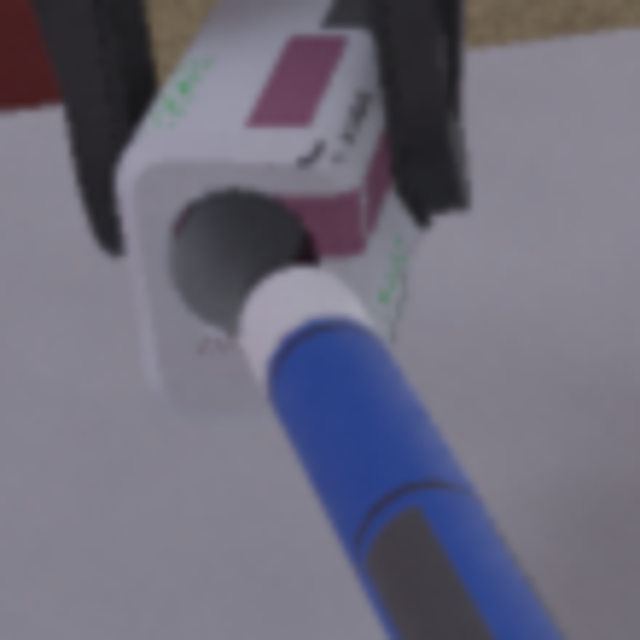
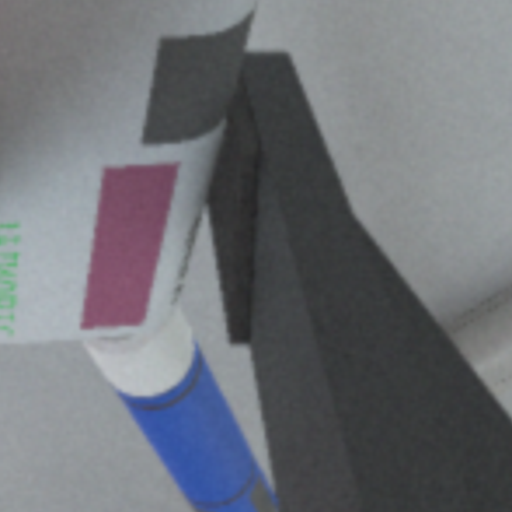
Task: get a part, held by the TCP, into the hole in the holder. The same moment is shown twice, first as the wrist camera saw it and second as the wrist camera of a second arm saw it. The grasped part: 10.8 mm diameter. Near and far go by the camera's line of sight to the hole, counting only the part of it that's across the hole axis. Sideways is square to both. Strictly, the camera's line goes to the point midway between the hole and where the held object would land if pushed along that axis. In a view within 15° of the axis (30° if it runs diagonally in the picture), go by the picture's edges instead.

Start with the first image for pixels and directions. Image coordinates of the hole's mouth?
[243, 266]

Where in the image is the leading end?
[300, 326]

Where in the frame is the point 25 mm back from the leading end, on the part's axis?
[362, 436]

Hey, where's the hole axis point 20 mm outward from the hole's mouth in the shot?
[203, 355]

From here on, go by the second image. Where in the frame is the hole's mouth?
[57, 243]

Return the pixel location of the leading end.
[119, 302]

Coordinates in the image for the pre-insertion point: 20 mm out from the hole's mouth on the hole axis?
[47, 336]

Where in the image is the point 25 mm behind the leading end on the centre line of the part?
[173, 396]

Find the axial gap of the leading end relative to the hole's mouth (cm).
1.34

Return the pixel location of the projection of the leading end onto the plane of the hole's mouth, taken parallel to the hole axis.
[131, 237]

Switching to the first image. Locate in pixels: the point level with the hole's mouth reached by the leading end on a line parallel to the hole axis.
[323, 267]

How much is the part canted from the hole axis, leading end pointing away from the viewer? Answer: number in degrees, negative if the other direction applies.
11.2

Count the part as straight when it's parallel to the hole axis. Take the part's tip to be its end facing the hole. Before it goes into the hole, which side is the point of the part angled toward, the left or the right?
It's angled toward the left.

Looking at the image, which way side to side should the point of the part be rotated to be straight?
Right

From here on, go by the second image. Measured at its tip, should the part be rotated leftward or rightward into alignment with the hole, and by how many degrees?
Rightward, 19.8°

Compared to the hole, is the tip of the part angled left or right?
Left.
